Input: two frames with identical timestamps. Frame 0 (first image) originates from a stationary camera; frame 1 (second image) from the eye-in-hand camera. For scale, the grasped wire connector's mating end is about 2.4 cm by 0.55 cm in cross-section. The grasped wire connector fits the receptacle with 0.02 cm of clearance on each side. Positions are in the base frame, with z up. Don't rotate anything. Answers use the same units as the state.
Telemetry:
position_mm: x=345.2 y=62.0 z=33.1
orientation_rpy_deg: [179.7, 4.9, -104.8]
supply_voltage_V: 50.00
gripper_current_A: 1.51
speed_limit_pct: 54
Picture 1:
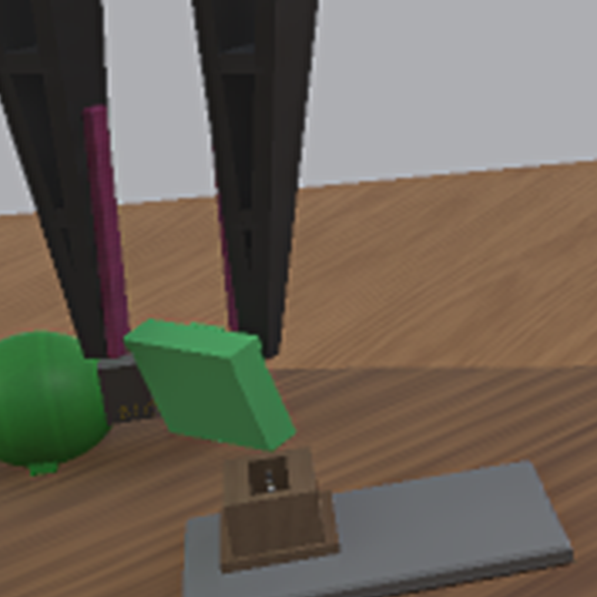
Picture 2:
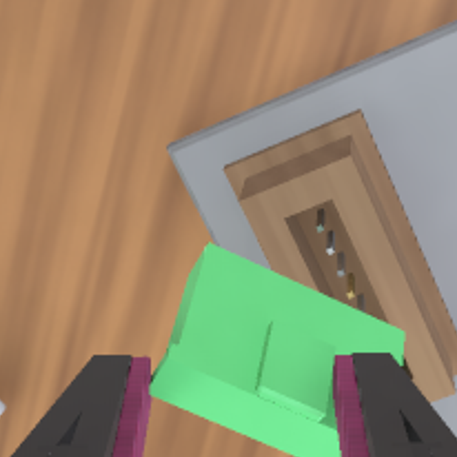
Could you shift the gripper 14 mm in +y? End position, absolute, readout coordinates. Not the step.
x=345.2 y=76.0 z=33.1
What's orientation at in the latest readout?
[179.7, 4.9, -104.8]
